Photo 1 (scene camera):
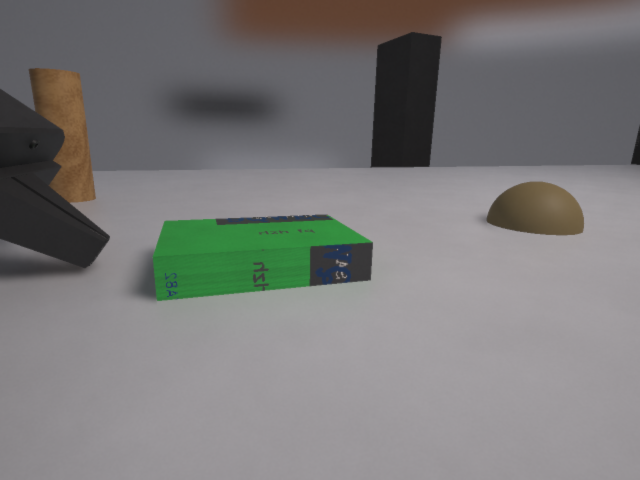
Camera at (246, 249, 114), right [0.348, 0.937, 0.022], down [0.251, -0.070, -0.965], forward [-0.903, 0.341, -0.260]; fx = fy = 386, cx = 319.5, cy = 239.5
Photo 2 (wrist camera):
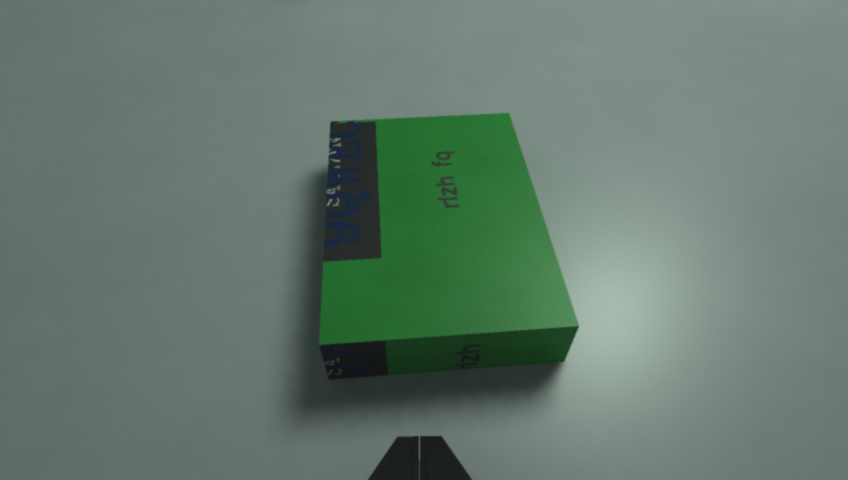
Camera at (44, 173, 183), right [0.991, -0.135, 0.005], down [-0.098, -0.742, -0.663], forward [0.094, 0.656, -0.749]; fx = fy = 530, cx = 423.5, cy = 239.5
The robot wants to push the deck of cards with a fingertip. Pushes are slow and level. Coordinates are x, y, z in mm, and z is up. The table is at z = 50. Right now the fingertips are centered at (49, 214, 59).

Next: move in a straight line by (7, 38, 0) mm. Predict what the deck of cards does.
It slides along with almost no turn.
